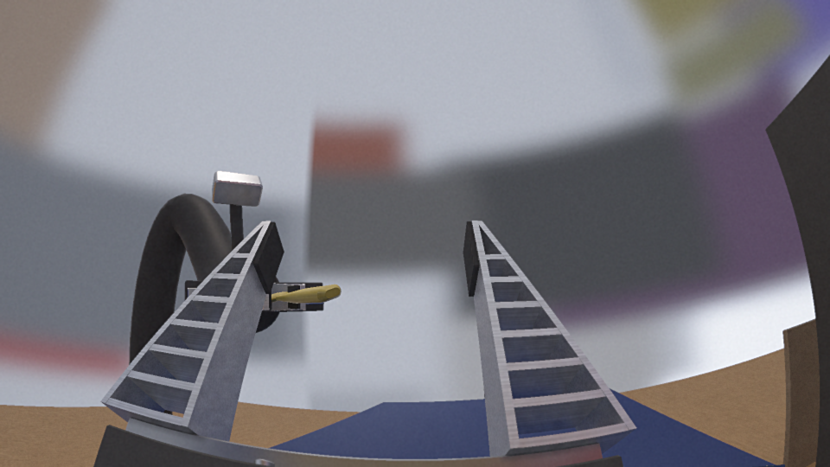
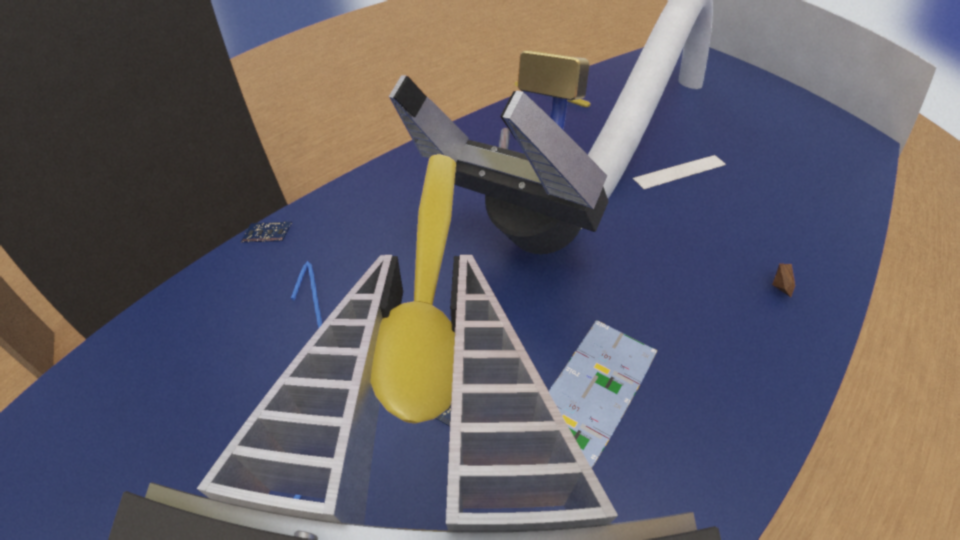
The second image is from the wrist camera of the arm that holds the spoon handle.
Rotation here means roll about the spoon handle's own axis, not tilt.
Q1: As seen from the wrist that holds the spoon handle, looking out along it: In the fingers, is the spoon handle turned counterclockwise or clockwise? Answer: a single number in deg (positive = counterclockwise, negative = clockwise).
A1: -17.5

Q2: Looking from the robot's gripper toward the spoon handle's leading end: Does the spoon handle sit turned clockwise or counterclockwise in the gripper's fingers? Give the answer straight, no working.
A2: clockwise

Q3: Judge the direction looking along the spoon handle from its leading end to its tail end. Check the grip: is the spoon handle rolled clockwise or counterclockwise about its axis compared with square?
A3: counterclockwise
